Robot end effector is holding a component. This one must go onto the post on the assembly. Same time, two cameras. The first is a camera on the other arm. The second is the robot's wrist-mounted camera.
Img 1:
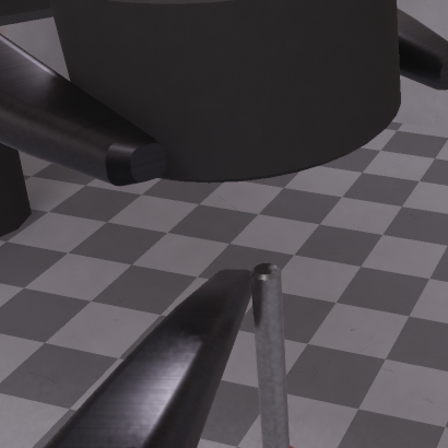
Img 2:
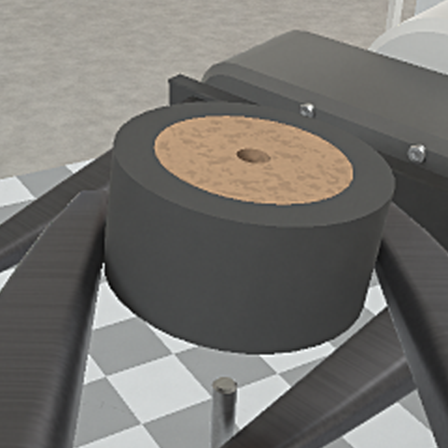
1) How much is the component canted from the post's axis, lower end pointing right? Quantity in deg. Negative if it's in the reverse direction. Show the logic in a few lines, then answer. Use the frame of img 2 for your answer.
Lower end at (233, 275)
20 mm back along its center line: (251, 166)
If it were straight, that would be at (239, 165)
The difference has a component of 12.2 px right
At about 6.54 px/mm, that's 12.2 / 6.54 = 1.9 mm
Its top leans asin(1.9 / 20) = 5° that way, so its lower end points left
Final answer: -5
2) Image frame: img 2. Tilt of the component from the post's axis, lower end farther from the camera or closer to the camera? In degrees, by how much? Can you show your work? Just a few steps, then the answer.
If it were straight, the component would be seen about 57° from end-on
It's seen about 58° from end-on
Its top leans 58 - 57 = 1° farther from the camera, so its lower end points closer to the camera
Final answer: 1° closer
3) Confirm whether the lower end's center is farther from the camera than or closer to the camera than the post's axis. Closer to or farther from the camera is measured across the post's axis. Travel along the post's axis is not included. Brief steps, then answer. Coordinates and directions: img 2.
Img 2: lower end at (233, 275), post at (225, 382)
Img 1: lower end at (245, 109), post at (265, 268)
Let g be the gap along the axis, d the offset away from img 2's camera, and s the offset to the right in img 2
s ≈ 0.4 mm
In img 2 it looks 17.4 mm out along the axis: 0.77 g + 0.64 d = 17.4
In img 1 it looks 21.9 mm out along the axis: 0.87 g - 0.43 d - 0.25 s = 21.9
Solving: g = 24.3 mm, d = -2.0 mm
Final answer: Closer
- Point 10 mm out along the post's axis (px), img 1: (262, 208)
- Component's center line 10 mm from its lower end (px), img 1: (235, 39)
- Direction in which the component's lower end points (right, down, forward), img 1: [0.03, 0.81, 0.58]
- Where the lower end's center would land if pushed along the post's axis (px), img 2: (226, 391)
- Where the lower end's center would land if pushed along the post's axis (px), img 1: (255, 263)
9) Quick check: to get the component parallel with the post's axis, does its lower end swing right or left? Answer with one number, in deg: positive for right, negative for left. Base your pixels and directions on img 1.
-4
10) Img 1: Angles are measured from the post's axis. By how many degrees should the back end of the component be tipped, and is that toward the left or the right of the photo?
4°, toward the right.
